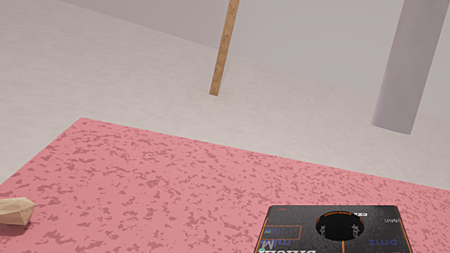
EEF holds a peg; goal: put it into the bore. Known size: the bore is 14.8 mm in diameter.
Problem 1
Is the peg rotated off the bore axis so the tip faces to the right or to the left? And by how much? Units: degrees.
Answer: 13 deg left
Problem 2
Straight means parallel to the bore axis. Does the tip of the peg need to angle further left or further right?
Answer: Further right
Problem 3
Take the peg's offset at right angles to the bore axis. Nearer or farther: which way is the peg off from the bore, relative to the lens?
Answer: Farther
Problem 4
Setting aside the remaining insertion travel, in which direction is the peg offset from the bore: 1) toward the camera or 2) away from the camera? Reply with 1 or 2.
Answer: 2
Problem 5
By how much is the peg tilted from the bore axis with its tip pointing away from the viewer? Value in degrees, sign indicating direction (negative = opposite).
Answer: -15
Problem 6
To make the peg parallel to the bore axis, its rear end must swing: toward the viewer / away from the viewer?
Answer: Toward
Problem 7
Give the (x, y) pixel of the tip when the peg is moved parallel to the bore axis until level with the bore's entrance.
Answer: (386,182)
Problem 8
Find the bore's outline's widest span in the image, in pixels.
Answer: 49
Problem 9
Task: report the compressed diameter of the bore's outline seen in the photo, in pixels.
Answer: 30
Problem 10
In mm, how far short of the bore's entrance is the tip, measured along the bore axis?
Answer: 21.2 mm
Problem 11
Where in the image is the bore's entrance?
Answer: (339,224)
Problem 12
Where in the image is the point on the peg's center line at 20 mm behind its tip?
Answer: (406,72)
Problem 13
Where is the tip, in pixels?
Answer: (390,129)
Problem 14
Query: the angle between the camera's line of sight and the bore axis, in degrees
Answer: 53
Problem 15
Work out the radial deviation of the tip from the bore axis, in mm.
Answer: 31.7
